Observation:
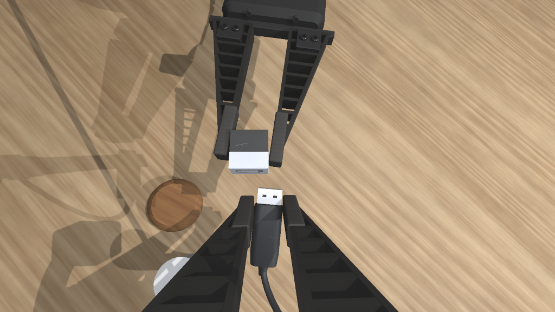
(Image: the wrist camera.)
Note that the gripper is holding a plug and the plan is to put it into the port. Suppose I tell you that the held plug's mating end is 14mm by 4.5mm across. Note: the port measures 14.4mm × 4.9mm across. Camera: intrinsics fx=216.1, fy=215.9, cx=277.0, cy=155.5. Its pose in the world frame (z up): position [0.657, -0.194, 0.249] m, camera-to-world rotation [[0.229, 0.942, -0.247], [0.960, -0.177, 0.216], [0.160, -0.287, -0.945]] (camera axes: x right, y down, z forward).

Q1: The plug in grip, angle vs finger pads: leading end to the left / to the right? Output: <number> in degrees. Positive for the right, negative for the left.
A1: 6
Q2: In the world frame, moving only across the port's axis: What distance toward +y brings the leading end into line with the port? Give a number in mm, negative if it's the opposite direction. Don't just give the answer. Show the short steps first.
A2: Move to the right ≈ -12.3 mm, along [0.22, 0.97, 0.08]
Move further from the camera ≈ -2.6 mm, along [0.05, 0.07, -1.00]
y: -12.3 × 0.97 + -2.6 × 0.07 = -12.1 mm
So: -12.1
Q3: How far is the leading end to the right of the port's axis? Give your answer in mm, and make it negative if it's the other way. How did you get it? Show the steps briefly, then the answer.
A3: Leading end at (270, 188), port at (249, 171)
Gap along the axis ≈ 9.6 mm
Pushed straight in, it lands at (270, 172)
Its miss has a component of 20.9 px to the right
Scale that way ≈ 1.7 px/mm
Offset = 20.9 / 1.7 = 12.3 mm
So: 12.3
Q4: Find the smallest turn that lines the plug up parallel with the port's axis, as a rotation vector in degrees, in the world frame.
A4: [-4, -15, 4]
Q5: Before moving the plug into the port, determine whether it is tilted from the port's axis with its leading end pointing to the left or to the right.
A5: Right
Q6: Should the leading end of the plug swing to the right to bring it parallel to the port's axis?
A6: No
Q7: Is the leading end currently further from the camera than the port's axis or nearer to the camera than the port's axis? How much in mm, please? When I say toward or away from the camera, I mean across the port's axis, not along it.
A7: Hard to tell from this view: probably between 1.0 mm nearer and 9.0 mm further. I'd look again from closer, or from another side.
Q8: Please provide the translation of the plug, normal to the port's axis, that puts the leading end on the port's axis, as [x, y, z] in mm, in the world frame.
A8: [-2.8, -12.2, 1.6]
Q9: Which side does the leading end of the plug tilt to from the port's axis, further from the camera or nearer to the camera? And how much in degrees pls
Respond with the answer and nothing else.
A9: 15 degrees nearer
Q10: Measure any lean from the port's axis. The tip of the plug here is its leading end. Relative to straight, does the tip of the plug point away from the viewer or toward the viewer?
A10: toward
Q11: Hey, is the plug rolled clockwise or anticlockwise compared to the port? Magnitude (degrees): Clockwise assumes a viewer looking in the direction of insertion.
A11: 0 degrees
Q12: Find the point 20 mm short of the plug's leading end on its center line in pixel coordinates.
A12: (267, 223)
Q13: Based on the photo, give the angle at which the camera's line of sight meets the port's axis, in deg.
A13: 75
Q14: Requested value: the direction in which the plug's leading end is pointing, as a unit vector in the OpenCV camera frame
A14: [0.09, -0.99, 0.07]
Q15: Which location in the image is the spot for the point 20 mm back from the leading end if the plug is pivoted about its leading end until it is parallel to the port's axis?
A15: (270, 224)
